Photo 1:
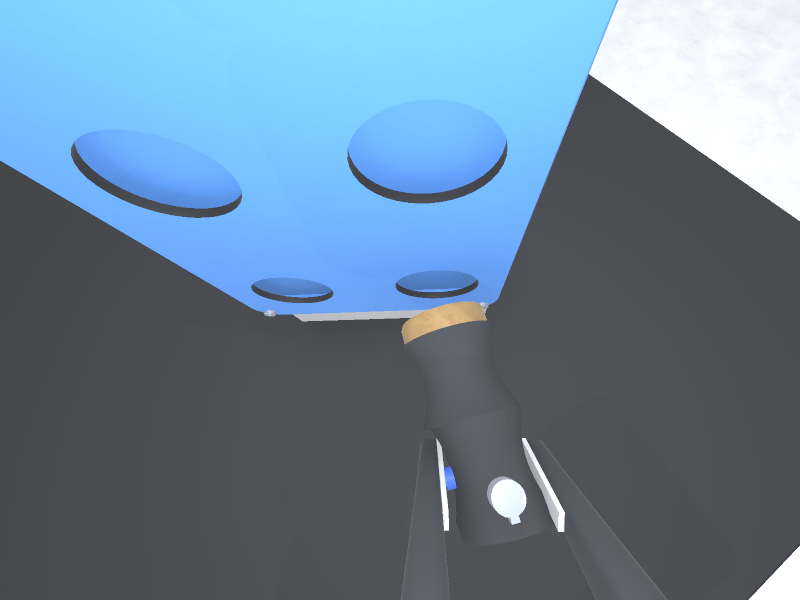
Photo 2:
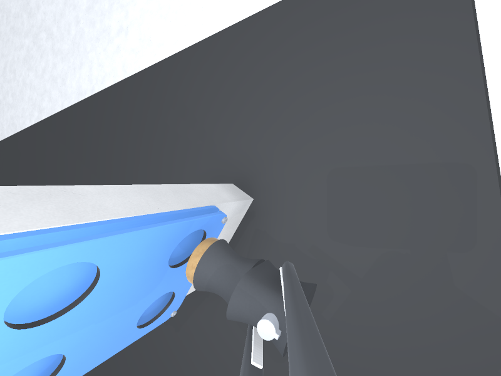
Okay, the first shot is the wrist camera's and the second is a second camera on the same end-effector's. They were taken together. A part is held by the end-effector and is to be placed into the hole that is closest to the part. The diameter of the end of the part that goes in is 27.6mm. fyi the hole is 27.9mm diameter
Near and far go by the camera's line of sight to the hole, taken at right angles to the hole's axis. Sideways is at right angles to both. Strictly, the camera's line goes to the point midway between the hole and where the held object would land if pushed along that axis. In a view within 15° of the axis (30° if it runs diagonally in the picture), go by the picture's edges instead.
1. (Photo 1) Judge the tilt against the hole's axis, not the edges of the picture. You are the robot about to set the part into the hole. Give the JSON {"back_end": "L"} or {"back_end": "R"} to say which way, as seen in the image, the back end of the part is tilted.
{"back_end": "R"}
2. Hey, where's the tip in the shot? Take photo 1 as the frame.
x=441, y=317
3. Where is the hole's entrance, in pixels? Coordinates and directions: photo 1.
x=436, y=285
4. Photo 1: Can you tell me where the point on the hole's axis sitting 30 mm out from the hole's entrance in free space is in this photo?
x=439, y=375
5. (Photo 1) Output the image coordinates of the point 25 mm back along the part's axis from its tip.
x=463, y=392
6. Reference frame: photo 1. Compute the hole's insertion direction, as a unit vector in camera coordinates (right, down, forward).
[0.00, -0.95, 0.30]
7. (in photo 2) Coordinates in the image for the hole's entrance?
x=188, y=248
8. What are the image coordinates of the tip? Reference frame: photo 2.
x=202, y=259
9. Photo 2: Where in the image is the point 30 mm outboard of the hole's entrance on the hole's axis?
x=225, y=283
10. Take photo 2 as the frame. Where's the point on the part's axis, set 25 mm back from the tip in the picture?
x=238, y=280
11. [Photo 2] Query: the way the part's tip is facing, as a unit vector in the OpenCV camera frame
[-0.84, -0.31, 0.44]
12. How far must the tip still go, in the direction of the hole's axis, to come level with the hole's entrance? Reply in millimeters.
10.9 mm
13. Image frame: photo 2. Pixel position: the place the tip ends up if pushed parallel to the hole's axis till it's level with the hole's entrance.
x=189, y=247
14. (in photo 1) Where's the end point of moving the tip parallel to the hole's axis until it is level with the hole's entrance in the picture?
x=439, y=286
